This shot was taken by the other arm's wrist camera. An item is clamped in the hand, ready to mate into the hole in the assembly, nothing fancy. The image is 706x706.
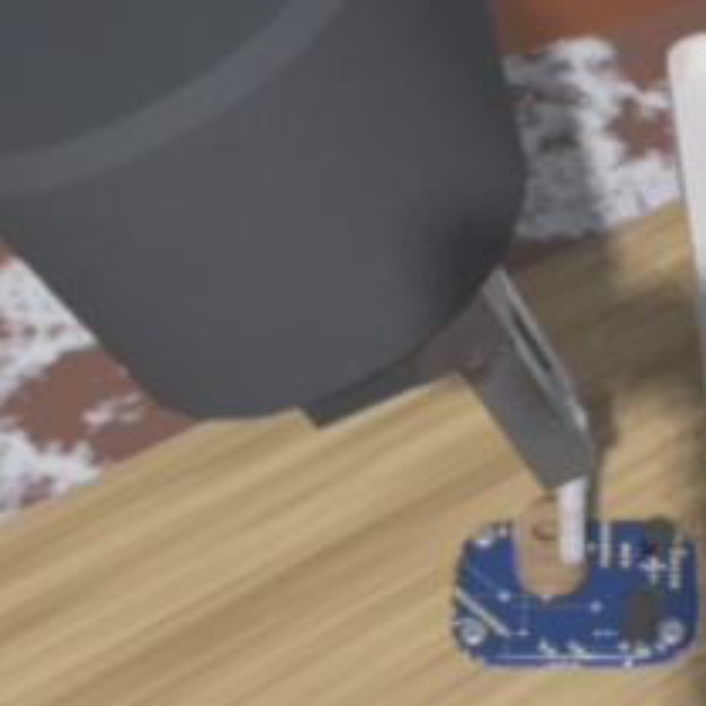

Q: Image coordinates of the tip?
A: (572, 552)
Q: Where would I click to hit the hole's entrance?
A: (548, 528)
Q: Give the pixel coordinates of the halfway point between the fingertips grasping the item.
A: (564, 444)
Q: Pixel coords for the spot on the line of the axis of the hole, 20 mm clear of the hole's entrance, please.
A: (543, 459)
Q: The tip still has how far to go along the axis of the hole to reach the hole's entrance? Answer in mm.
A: 3.7 mm
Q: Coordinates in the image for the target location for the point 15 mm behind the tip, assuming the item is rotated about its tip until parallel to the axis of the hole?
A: (569, 499)
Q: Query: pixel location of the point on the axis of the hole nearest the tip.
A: (547, 516)
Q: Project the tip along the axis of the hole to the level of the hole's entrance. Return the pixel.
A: (572, 564)
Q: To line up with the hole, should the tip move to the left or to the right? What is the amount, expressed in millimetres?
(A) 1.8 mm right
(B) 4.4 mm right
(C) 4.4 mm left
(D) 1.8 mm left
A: C
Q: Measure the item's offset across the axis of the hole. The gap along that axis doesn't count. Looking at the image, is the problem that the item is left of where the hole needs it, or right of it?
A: It's right of it.
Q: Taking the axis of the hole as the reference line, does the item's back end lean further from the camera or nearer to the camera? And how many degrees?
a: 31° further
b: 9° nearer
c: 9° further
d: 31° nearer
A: b
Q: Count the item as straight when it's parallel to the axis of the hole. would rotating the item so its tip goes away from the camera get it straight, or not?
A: no
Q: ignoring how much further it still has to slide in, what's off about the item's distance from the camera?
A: it's too close
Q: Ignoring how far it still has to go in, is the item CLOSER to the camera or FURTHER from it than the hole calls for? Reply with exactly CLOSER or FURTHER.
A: CLOSER
